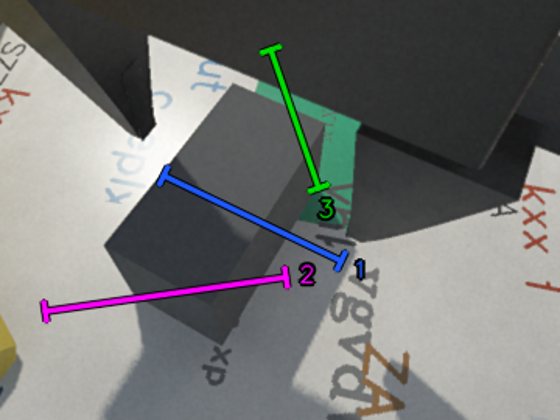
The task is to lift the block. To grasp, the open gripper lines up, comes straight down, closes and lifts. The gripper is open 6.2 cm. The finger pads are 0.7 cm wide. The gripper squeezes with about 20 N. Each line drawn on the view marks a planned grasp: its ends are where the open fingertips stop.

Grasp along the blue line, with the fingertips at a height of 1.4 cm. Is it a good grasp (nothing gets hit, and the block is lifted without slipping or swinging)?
Yes
